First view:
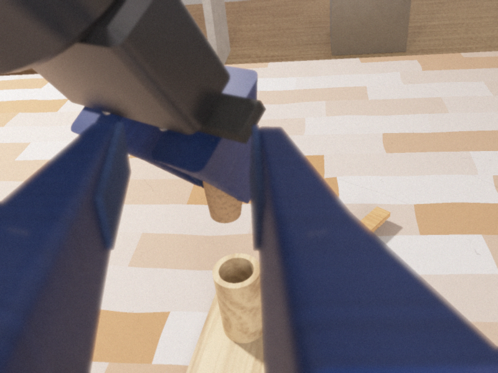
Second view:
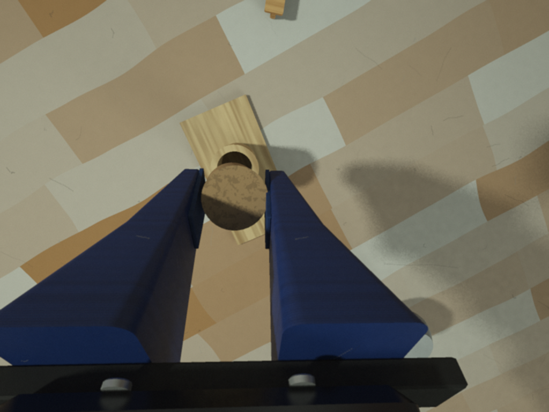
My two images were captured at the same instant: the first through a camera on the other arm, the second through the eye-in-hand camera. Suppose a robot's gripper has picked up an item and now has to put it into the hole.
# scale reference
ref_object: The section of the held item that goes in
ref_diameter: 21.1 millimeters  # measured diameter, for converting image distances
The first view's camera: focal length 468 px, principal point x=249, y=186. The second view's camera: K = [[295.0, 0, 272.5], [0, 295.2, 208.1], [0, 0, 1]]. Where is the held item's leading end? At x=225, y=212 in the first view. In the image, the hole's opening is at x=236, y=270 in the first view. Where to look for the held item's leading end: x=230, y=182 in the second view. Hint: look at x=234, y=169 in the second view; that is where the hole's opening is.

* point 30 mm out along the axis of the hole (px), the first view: x=230, y=232
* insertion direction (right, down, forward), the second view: [-0.08, -0.24, 0.97]
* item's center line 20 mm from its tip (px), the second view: x=232, y=189
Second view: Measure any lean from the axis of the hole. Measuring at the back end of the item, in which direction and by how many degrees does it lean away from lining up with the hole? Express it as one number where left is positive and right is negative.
-5.6°
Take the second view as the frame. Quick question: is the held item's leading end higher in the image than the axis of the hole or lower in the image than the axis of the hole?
lower
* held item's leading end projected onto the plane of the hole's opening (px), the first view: x=234, y=271
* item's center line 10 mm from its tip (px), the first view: x=224, y=198
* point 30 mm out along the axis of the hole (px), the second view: x=232, y=175
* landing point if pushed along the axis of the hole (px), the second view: x=234, y=171
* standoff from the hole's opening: 45 mm
